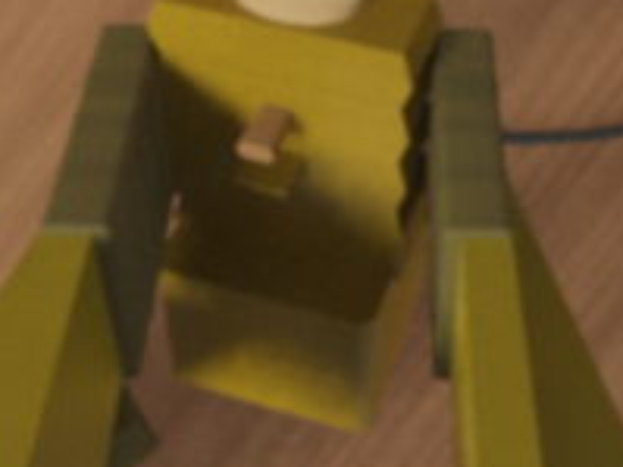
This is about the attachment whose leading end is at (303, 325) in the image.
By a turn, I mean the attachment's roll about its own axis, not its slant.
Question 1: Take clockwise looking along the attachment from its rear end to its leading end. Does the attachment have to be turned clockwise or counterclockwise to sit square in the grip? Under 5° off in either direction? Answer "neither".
Counterclockwise
